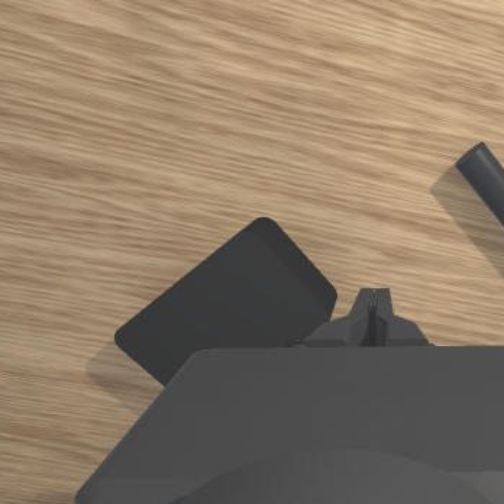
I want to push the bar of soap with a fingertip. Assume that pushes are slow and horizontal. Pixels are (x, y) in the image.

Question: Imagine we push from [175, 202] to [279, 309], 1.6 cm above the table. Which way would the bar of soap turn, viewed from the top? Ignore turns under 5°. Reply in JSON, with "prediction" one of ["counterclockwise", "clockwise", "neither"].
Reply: {"prediction": "clockwise"}
